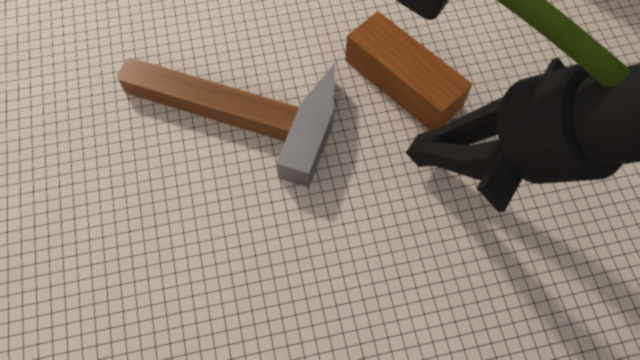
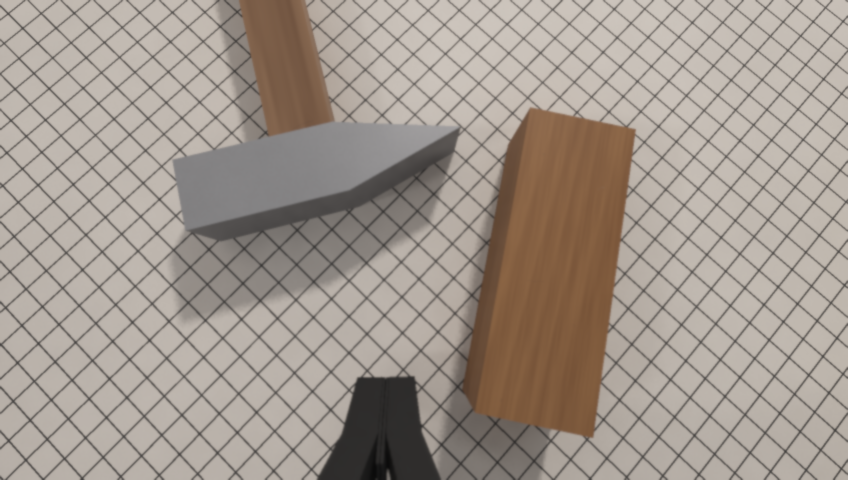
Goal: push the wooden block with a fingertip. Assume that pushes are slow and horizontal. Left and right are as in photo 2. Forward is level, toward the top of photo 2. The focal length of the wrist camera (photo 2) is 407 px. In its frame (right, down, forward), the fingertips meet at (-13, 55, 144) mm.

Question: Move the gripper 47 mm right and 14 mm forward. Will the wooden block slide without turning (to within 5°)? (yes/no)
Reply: no
